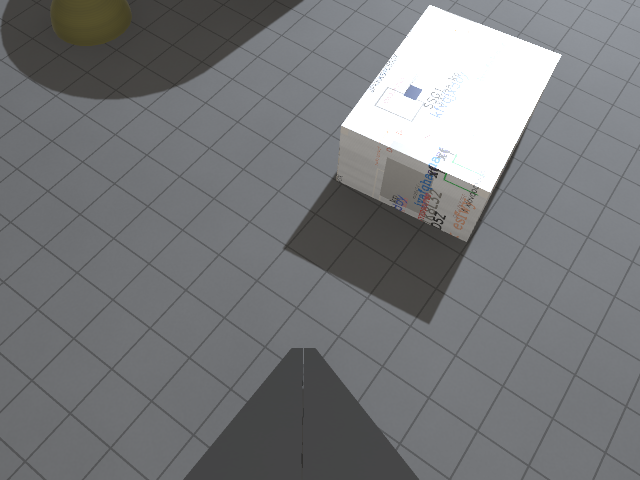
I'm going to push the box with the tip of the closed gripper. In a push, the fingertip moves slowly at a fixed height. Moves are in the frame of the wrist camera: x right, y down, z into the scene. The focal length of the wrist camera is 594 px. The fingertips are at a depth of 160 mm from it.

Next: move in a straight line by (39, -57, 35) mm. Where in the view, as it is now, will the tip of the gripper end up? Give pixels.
(424, 168)

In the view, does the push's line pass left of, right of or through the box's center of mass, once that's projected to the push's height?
Through it

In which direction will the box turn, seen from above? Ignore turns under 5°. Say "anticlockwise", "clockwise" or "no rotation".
no rotation

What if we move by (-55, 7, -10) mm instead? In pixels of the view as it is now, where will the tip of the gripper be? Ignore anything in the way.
(84, 402)

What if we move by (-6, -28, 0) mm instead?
(281, 260)
